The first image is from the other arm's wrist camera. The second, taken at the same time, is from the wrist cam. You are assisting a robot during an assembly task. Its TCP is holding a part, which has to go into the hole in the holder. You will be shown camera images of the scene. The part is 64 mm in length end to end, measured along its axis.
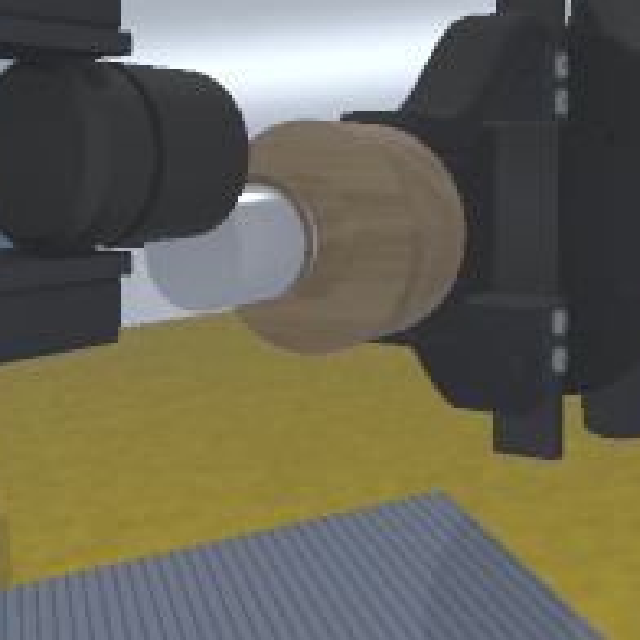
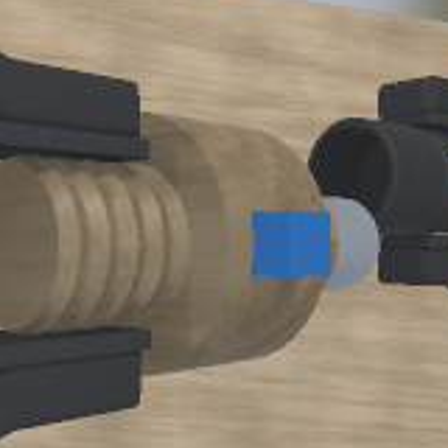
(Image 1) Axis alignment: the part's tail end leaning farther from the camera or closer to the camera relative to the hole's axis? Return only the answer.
farther
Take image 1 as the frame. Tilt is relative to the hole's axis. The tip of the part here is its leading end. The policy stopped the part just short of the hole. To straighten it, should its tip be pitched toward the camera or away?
Its tip should be pitched away from the camera.
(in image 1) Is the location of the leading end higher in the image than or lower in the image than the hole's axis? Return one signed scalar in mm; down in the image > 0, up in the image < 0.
11.4
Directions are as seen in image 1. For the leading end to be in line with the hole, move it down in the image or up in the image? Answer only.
up
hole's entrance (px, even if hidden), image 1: [184, 153]
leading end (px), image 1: [191, 249]
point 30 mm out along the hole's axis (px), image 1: [320, 154]
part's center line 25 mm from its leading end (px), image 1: [299, 237]
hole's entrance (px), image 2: [348, 175]
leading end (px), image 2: [343, 243]
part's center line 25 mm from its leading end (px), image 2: [242, 243]
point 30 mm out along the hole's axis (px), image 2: [218, 161]
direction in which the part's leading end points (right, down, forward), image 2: [0.63, 0.00, 0.78]
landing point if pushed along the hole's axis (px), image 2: [346, 243]
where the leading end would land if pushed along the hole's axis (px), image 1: [186, 250]
